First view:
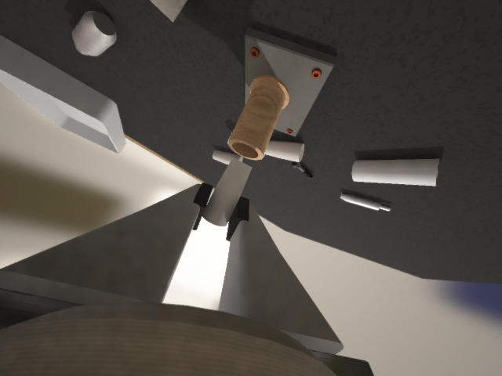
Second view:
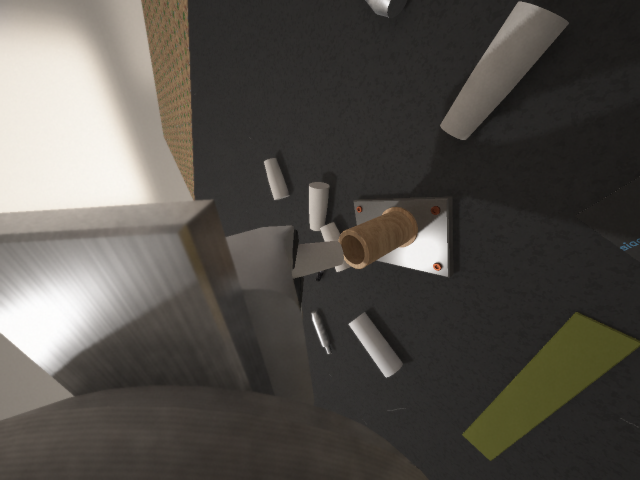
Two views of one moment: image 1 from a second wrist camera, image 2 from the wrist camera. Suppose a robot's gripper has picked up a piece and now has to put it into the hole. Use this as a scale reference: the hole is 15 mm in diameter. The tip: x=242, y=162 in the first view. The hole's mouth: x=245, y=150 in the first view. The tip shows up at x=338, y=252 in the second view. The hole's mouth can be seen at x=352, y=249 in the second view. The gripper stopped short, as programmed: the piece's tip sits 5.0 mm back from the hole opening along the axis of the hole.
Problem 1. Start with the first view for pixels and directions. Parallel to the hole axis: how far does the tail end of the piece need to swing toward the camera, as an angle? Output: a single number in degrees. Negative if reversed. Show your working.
If it were straight, the piece would be seen about 70° from end-on
It's seen about 90° from end-on
Its tail end leans 90 - 70 = 20° away from the camera, so its tip points toward the camera
=> 20
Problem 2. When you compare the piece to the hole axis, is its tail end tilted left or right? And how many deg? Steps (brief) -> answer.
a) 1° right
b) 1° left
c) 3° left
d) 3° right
Tip at x=242, y=162
30 mm back along its center line: x=219, y=210
If it were straight, that would be at x=220, y=213
The difference has a component of 2.7 px left
At about 1.86 px/mm, that's 2.7 / 1.86 = 1.5 mm
Its tail end leans asin(1.5 / 30) = 3° that way, so its tip points right
=> c
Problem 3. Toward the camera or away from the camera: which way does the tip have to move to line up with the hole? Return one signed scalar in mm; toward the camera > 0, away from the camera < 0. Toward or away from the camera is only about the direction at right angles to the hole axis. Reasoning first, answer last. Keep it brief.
The first view: tip at x=242, y=162, hole at x=245, y=150
The second view: tip at x=338, y=252, hole at x=352, y=249
Let g be the gap along the axis, d the offset away from the first view's camera, and s the offset to the right in the first view
s ≈ 1.1 mm
In the first view it looks 6.4 mm out along the axis: 0.92 g + 0.39 d = 6.4
In the second view it looks -1.8 mm across the axis (down is positive): -0.59 d + 0.8 s = -1.8
Solving: g = 5.0 mm, d = 4.5 mm
=> 4.5
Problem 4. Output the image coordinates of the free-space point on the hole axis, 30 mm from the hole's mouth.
x=222, y=202
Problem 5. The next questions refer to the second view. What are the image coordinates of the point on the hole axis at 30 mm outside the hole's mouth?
x=301, y=275
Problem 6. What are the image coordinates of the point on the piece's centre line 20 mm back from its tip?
x=298, y=260
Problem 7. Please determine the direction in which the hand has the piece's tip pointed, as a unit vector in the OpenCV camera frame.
[0.94, -0.16, 0.31]
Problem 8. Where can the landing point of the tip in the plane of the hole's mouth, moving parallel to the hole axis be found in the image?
x=345, y=249
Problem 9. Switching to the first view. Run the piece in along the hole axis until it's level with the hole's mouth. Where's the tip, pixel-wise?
x=245, y=154
